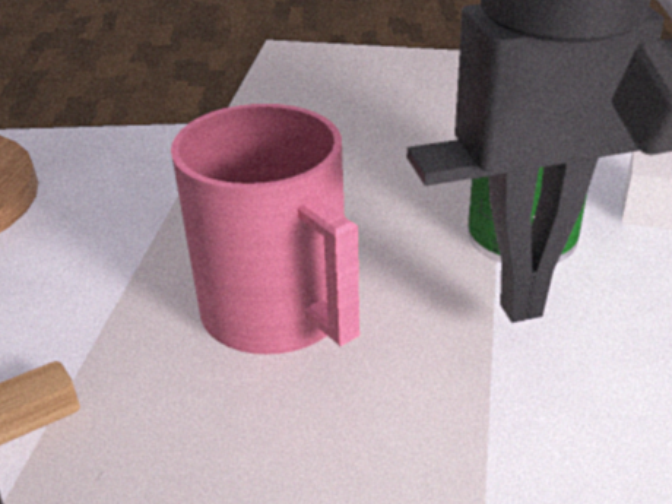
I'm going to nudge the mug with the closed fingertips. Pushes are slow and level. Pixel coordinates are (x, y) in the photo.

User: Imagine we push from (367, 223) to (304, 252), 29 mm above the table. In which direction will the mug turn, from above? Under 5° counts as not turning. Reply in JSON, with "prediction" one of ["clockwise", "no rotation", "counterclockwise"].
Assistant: {"prediction": "no rotation"}
